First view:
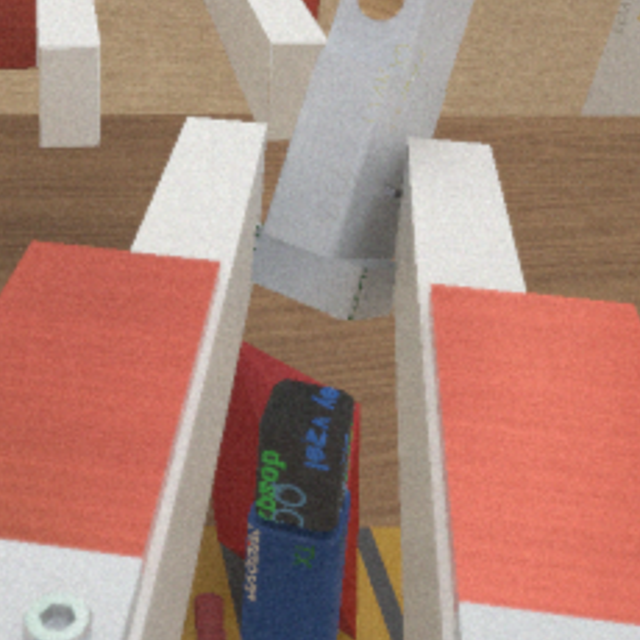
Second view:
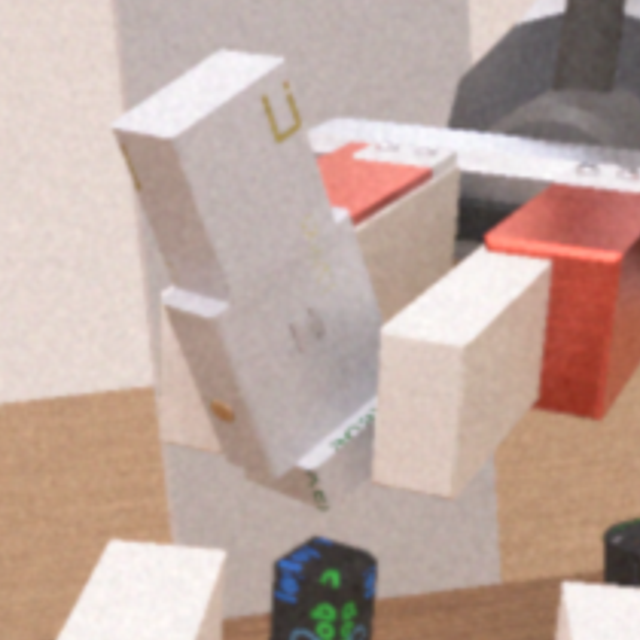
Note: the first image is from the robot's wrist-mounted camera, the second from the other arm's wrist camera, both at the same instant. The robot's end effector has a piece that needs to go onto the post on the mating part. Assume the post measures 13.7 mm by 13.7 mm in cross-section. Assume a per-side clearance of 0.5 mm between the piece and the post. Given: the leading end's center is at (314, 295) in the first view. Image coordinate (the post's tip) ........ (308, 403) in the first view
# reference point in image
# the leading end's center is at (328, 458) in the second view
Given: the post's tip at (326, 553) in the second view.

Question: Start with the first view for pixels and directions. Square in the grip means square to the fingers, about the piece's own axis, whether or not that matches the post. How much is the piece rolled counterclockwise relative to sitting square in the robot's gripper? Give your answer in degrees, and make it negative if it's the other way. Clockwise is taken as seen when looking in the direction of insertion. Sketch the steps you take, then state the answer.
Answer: Across its leading end, its midline runs from (262, 273) to (370, 319)
Square in the fingers, that would run from (256, 275) to (374, 315)
So it's rolled about 23° clockwise
Answer: -23
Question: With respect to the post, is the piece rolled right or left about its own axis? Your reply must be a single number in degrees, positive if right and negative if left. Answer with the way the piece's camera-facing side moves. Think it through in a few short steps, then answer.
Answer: Across its leading end, its midline runs from (262, 273) to (370, 319)
Matched to the post, that would run from (256, 274) to (374, 317)
So it's rolled about 17° left
Answer: -17
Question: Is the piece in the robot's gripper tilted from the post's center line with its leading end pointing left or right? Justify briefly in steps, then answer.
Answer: Leading end at (314, 295)
30 mm back along its center line: (372, 115)
If it were straight, that would be at (328, 121)
The difference has a component of 44.2 px right
At about 6.54 px/mm, that's 44.2 / 6.54 = 6.8 mm
Its rear end leans asin(6.8 / 30) = 13° that way, so its leading end points left
Answer: left
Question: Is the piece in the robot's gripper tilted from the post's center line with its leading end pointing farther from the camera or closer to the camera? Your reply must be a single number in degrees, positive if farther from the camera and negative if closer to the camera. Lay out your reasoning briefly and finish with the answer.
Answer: If it were straight, the piece would be seen about 58° from end-on
It's seen about 80° from end-on
Its rear end leans 80 - 58 = 22° farther from the camera, so its leading end points closer to the camera
Answer: -22
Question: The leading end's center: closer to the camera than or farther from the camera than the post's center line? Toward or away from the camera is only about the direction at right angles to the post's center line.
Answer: farther
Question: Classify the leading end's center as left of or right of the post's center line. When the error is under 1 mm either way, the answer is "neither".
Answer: neither
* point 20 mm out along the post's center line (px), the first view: (317, 295)
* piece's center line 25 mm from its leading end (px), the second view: (280, 326)
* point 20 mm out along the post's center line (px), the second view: (334, 436)
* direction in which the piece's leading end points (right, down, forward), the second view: [0.31, 0.77, 0.55]
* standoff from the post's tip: 17.7 mm
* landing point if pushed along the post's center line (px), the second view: (320, 562)
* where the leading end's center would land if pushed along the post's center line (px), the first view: (307, 389)
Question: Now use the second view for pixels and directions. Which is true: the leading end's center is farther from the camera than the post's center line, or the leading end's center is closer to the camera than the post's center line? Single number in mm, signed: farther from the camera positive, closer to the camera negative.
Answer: -3.6
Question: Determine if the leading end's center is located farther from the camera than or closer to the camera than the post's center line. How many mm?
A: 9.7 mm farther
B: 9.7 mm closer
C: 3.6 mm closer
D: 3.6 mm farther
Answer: C
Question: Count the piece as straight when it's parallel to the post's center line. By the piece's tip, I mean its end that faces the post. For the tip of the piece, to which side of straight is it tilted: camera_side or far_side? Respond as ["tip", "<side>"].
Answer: ["tip", "far_side"]
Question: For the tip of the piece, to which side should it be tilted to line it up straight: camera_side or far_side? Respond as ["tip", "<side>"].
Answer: ["tip", "camera_side"]
